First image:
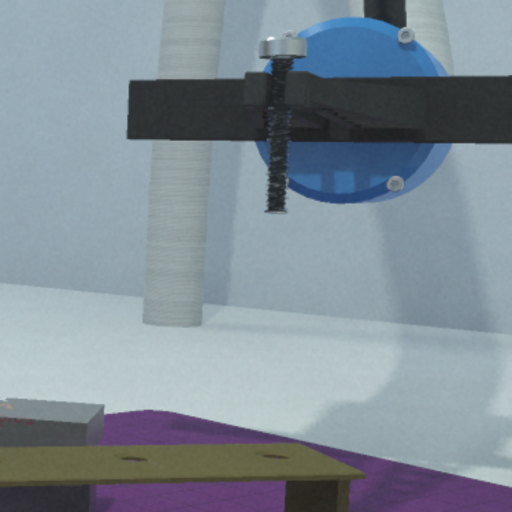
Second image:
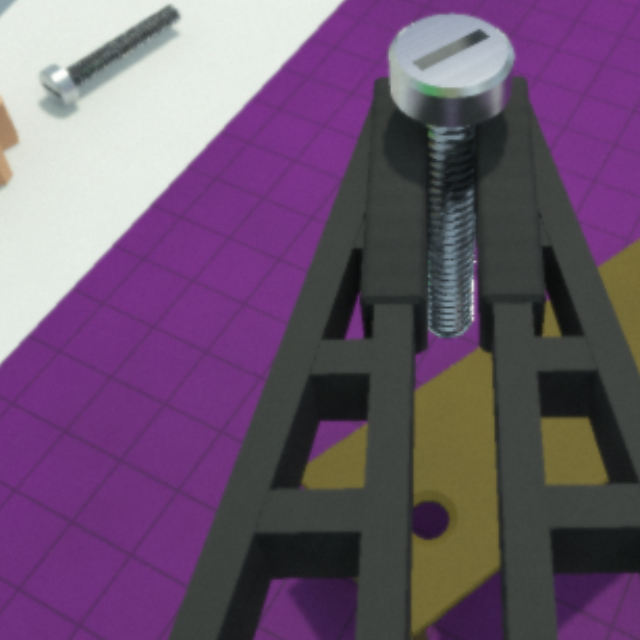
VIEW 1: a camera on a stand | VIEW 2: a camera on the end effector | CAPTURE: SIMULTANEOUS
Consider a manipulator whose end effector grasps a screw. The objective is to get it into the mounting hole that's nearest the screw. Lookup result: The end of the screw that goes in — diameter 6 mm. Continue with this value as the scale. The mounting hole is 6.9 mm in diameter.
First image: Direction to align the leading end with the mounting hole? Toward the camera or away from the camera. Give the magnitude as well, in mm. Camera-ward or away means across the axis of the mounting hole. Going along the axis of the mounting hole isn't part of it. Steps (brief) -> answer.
The first image: leading end at (275, 213), mounting hole at (274, 454)
The second image: leading end at (447, 319), mounting hole at (428, 517)
Let g be the gap along the axis, d the offset away from the first image's camera, and s the offset to the right in the first image
s ≈ -2.9 mm
In the first image it looks 59.8 mm out along the axis: 0.98 g + 0.2 d = 59.8
In the second image it looks 22.6 mm out along the axis: 0.41 g - 0.9 d - 0.15 s = 22.6
Solving: g = 60.4 mm, d = 2.9 mm
Final answer: toward, 2.9 mm
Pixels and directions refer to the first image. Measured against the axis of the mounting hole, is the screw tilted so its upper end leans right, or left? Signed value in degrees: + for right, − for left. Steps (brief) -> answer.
Leading end at (275, 213)
30 mm back along its center line: (281, 91)
If it were straight, that would be at (282, 91)
The difference has a component of 1.4 px left
At about 4.21 px/mm, that's 1.4 / 4.21 = 0.3 mm
Its upper end leans asin(0.3 / 30) = 1° that way, so its leading end points right
Final answer: -1
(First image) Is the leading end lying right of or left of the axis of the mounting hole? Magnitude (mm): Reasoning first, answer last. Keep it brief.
Leading end at (275, 213), mounting hole at (274, 454)
Gap along the axis ≈ 60.5 mm
Pushed straight in, it lands at (263, 451)
Its miss has a component of 11.8 px left
Scale that way ≈ 4.1 px/mm
Offset = 11.8 / 4.1 = 2.9 mm
Final answer: left, 2.9 mm
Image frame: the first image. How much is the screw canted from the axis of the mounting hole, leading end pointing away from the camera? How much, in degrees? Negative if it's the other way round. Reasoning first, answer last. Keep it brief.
If it were straight, the screw would be seen about 89° from end-on
It's seen about 89° from end-on
Its upper end leans 89 - 89 = 0°
Final answer: 0
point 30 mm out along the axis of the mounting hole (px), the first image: (281, 336)
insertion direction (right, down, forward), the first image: [-0.02, 0.99, 0.11]
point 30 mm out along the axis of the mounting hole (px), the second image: (425, 428)
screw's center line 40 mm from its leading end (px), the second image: (451, 71)
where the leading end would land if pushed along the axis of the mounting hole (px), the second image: (449, 529)
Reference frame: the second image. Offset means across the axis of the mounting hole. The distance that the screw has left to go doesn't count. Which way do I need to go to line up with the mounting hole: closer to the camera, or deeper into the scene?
Deeper into the scene.
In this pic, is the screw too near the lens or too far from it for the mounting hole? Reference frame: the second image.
Too near
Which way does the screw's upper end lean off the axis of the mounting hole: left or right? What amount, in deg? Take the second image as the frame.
right, 1°
